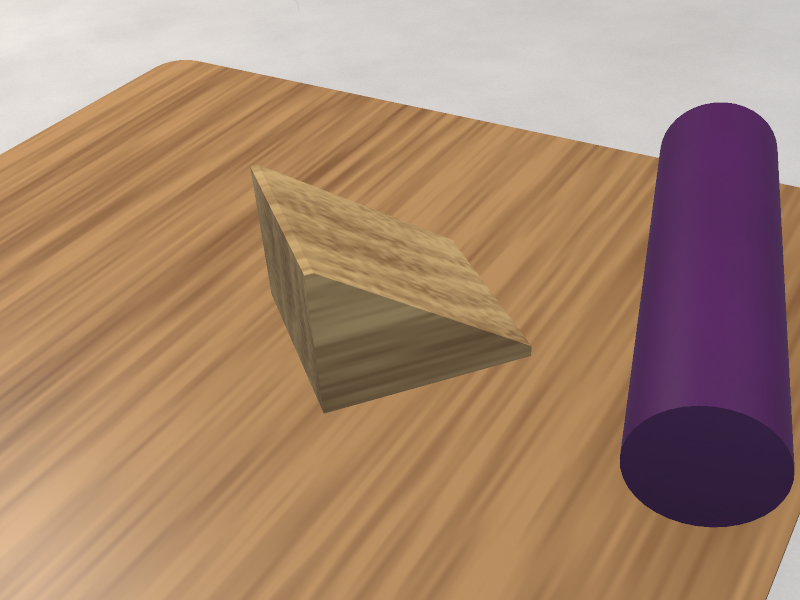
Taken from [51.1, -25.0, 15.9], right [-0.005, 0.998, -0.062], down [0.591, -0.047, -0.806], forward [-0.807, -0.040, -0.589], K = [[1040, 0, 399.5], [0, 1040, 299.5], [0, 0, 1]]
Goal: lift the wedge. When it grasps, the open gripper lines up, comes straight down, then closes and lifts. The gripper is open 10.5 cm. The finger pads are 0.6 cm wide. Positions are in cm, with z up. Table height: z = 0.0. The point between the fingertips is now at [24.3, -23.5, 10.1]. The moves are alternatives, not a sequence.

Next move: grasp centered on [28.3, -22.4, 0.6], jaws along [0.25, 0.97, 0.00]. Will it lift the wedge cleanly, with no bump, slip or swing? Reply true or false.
false

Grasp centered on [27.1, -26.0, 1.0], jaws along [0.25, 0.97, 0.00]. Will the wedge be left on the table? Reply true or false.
true
